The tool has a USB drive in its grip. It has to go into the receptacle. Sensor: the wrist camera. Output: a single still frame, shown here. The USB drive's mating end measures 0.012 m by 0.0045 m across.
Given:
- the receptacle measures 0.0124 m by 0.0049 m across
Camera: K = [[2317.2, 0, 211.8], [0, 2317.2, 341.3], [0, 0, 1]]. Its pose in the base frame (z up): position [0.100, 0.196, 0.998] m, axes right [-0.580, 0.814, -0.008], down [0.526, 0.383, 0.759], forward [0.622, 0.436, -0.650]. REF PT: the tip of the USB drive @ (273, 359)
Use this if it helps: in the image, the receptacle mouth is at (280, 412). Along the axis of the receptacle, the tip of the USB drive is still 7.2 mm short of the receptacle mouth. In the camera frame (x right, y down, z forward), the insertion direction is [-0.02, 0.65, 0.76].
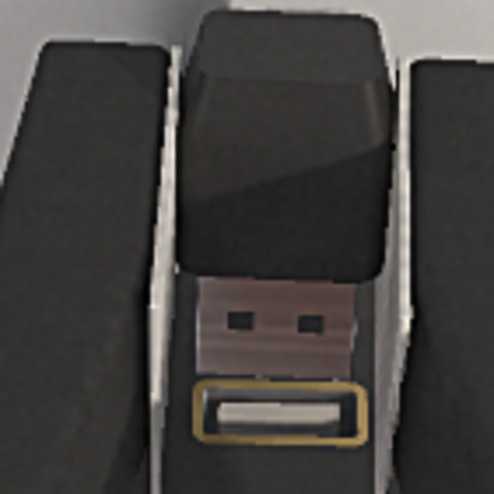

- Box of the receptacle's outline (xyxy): [202, 387, 358, 438]
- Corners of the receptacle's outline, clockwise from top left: (203, 387), (356, 390), (358, 438), (202, 434)
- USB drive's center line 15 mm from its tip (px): (281, 206)
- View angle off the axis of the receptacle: 39 degrees
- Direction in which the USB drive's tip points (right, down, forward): [-0.02, 0.75, 0.66]
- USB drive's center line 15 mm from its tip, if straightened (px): (283, 225)
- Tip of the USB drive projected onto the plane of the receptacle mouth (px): (269, 417)
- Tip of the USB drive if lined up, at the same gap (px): (284, 354)

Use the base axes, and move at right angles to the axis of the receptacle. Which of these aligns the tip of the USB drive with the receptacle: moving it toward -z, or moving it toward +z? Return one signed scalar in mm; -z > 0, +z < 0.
0

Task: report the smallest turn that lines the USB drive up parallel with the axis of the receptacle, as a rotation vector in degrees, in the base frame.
[-4, 6, 0]

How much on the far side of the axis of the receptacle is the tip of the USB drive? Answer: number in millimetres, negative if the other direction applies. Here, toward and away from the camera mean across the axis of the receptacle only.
-1

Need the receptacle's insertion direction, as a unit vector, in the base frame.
[0.83, 0.56, 0.00]

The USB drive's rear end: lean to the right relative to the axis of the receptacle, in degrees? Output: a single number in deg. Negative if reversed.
-1

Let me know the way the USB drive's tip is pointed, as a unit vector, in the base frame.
[0.82, 0.56, 0.14]

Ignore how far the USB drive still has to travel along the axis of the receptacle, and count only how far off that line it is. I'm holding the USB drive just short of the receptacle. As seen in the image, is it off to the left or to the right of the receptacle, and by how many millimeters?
To the left, 1 mm

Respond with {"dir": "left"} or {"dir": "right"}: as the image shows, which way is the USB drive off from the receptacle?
{"dir": "left"}

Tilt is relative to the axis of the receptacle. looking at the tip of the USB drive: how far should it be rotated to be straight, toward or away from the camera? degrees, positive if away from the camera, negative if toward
+8°
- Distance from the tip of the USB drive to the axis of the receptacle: 1 mm
